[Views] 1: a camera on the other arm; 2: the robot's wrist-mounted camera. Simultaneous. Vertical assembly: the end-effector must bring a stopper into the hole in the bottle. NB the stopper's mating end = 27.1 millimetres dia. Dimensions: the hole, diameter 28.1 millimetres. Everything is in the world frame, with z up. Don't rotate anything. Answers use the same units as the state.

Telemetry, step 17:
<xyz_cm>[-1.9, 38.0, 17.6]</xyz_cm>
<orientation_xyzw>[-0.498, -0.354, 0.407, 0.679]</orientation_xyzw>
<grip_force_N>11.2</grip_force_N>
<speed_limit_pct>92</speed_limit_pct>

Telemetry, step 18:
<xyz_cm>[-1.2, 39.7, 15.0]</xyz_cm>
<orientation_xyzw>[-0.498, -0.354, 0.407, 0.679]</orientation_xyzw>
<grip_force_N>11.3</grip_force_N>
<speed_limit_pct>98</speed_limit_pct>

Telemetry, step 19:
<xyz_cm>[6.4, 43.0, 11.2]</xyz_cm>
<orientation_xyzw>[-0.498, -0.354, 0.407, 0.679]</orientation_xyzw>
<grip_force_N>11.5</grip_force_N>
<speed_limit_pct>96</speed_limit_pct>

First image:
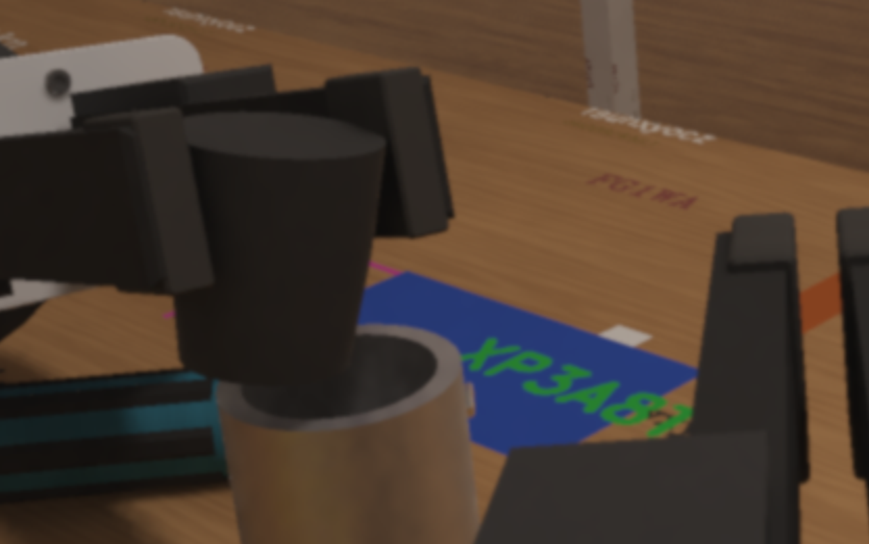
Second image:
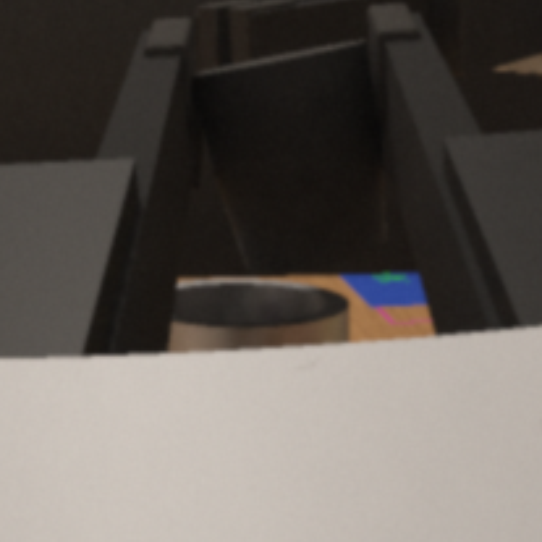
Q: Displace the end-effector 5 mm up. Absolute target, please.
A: [6.4, 43.0, 11.7]
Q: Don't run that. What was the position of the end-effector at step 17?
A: [-1.9, 38.0, 17.6]
